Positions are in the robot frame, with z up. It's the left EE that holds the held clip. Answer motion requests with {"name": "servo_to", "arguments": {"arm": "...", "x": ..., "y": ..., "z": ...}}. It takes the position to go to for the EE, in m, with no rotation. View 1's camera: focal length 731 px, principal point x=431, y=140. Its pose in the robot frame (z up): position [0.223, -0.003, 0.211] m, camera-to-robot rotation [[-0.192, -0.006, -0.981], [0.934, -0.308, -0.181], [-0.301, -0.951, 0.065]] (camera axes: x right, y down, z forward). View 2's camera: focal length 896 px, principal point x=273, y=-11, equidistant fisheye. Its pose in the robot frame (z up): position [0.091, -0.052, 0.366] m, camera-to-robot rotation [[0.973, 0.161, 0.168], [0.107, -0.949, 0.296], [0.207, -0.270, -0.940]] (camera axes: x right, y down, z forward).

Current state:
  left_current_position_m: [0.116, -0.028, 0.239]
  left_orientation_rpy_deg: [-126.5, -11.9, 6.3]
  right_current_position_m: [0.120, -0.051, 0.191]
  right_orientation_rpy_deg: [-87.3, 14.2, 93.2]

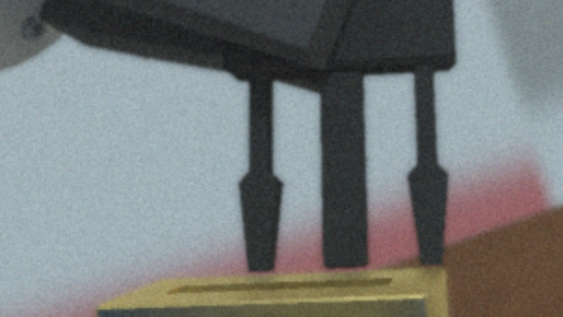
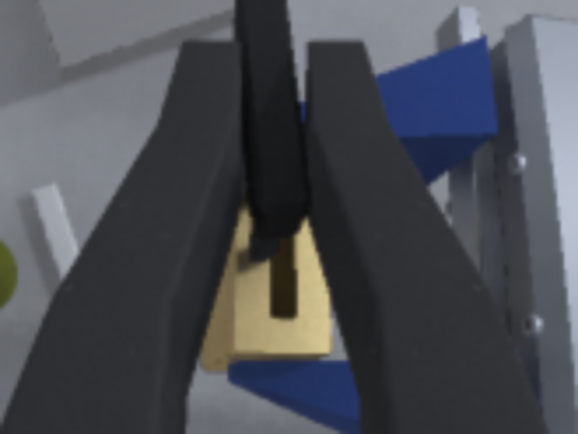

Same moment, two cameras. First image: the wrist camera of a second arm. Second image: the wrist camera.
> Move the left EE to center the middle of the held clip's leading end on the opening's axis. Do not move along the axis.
{"name": "servo_to", "arguments": {"arm": "left", "x": 0.122, "y": -0.036, "z": 0.241}}

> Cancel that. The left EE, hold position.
{"name": "servo_to", "arguments": {"arm": "left", "x": 0.116, "y": -0.028, "z": 0.239}}
